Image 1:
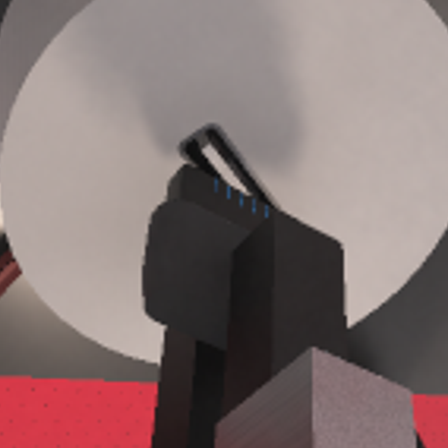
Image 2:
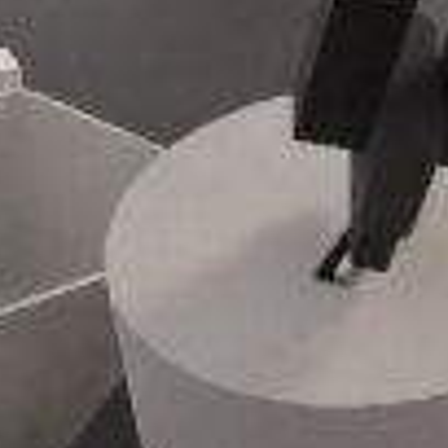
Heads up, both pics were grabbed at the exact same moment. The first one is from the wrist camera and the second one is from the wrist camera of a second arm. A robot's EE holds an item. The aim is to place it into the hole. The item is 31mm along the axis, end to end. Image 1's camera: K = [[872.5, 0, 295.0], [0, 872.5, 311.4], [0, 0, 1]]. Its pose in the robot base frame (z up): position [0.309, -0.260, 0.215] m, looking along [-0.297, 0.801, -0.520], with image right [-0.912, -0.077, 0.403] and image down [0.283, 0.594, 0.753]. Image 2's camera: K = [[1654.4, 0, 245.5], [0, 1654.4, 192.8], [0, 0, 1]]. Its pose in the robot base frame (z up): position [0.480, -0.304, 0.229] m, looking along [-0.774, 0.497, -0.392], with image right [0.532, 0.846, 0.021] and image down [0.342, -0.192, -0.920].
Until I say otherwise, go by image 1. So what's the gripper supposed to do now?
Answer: Swing the item's tail end 19° right and 5° to the near side, pivoting on its leading end. Turn it 26° clockwise, as seen from its tail end. Then slide it straight in.
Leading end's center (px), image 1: (250, 211)
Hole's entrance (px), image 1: (243, 196)
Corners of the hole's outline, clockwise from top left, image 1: (180, 147), (212, 125), (299, 238), (270, 257)
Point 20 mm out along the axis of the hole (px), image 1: (271, 255)
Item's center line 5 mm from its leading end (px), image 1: (249, 229)
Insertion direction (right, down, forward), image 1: [-0.29, -0.62, 0.73]
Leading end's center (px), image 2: (367, 203)
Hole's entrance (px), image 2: (369, 227)
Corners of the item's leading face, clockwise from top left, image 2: (348, 138), (384, 144), (387, 274), (349, 267)
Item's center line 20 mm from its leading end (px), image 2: (396, 123)
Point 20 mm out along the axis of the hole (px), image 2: (362, 137)
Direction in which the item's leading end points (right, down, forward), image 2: [-0.19, 0.69, 0.70]
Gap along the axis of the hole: 5.4 mm
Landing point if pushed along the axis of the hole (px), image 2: (369, 227)
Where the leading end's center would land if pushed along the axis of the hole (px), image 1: (243, 196)

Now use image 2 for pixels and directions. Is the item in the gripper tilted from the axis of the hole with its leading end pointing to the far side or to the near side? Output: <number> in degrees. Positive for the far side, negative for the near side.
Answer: 9

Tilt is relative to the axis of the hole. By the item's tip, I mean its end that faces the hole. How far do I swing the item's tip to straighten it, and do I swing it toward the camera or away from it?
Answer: 9°, toward the camera

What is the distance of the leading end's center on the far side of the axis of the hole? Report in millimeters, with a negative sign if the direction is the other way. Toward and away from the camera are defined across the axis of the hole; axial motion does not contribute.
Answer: 0.0
